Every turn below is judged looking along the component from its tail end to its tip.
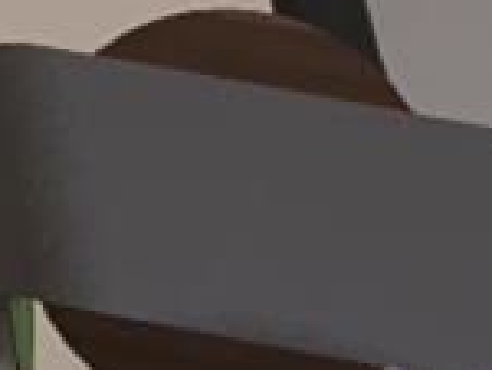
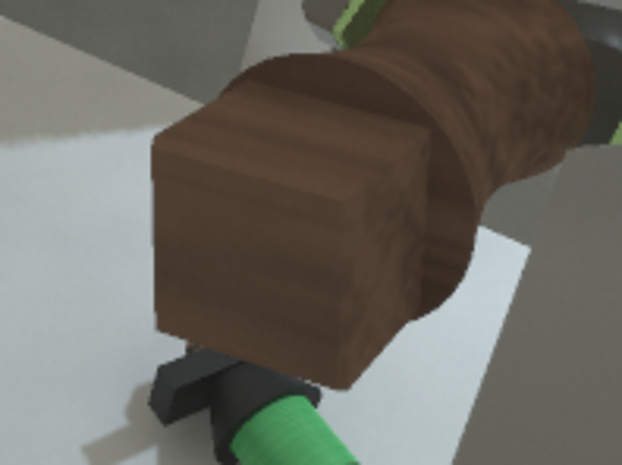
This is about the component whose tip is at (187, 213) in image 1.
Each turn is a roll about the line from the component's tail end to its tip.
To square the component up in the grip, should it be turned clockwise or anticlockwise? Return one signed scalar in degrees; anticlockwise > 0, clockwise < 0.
15

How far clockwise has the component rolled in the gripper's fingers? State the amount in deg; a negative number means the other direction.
15
